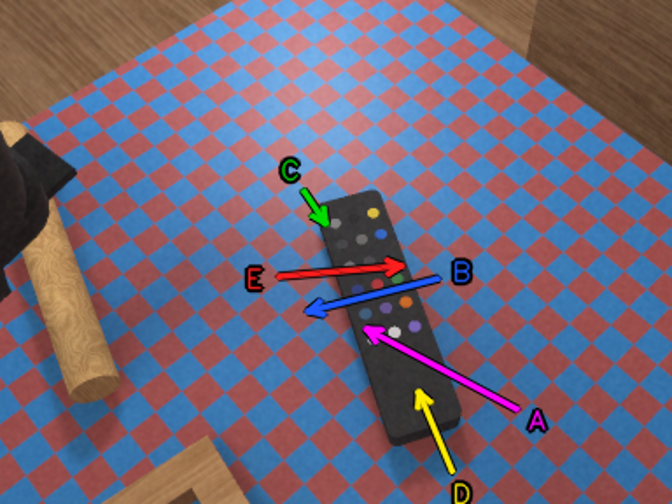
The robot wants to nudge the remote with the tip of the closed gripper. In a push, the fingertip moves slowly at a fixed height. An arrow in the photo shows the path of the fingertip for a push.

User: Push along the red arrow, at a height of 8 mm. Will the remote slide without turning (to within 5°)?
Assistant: No.

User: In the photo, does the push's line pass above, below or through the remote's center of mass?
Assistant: Above it

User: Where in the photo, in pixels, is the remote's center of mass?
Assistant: (384, 308)

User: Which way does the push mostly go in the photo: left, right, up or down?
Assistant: right

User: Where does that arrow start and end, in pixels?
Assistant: From (279, 276) to (401, 266)
